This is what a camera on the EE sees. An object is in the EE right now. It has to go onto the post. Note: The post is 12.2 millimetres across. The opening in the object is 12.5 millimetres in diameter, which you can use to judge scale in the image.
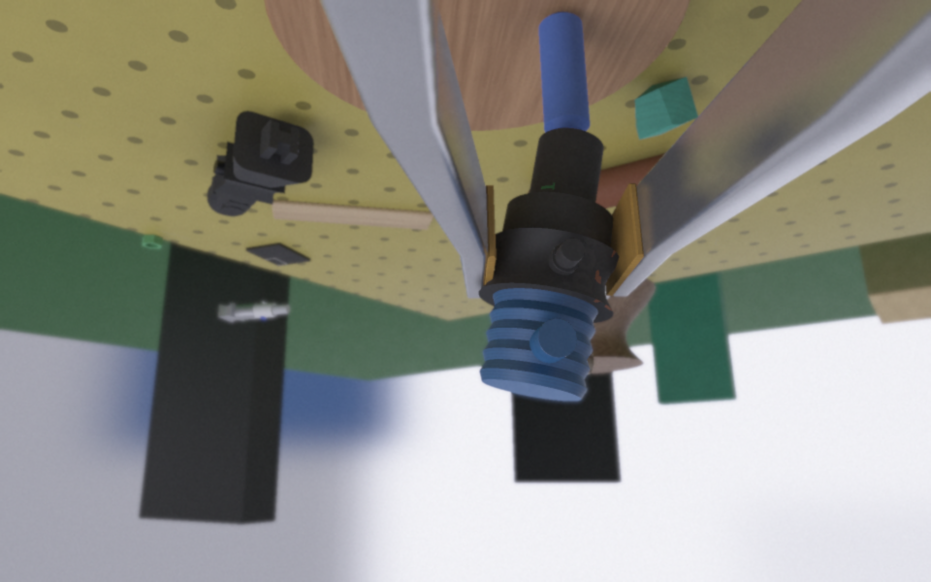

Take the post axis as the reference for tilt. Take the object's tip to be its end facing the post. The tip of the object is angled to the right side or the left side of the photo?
It is angled to the right side.
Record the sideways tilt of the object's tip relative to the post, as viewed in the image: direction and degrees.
Right, 12°
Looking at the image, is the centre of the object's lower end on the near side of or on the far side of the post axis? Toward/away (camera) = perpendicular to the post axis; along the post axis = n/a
Near side
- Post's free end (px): (567, 133)
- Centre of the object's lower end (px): (570, 144)
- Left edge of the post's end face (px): (552, 135)
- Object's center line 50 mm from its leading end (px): (540, 332)
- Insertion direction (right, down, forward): [-0.02, -0.96, 0.27]
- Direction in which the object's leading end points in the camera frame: [0.19, -0.95, 0.26]
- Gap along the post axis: 5.7 mm
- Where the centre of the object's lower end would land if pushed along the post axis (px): (569, 124)
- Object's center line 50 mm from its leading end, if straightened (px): (583, 335)
